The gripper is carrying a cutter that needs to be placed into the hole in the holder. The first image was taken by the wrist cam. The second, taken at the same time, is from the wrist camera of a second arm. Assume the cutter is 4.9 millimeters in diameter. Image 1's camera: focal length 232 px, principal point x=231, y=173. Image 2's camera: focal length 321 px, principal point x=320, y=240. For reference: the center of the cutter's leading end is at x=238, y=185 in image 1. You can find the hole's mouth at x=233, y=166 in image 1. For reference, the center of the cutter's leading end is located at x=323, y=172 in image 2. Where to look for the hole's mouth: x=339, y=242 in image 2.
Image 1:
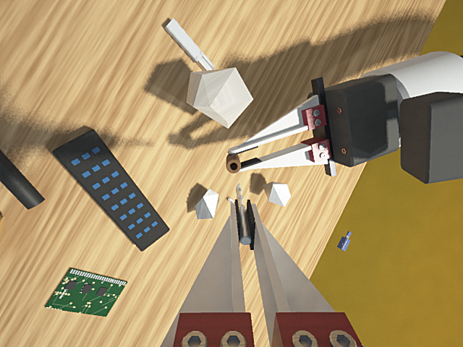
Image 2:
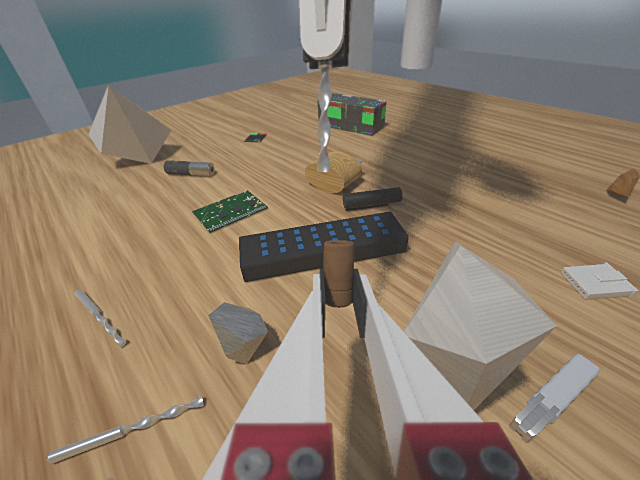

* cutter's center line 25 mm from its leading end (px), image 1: x=240, y=201
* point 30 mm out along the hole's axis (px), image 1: x=235, y=180
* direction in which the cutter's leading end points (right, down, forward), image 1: [-0.02, -0.32, 0.95]
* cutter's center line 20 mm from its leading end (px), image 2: x=324, y=114
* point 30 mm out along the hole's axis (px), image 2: x=341, y=161
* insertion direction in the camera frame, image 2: [-0.01, 0.99, 0.16]
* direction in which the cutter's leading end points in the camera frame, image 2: [-0.02, 0.99, 0.15]
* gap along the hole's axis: 25.9 mm
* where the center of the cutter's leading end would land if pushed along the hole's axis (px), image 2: x=322, y=242
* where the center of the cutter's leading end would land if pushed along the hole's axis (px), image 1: x=237, y=173
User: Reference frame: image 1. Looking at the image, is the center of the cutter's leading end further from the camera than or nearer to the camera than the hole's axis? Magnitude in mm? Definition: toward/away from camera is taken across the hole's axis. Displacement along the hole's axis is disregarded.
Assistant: 6.1 mm further
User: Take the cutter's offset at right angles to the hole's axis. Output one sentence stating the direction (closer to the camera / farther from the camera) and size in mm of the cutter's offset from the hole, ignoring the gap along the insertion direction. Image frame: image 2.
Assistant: The cutter is 1.4 mm closer to the camera.
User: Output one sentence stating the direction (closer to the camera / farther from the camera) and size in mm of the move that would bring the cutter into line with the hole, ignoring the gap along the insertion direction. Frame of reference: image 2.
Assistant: Move it 1.4 mm farther from the camera.
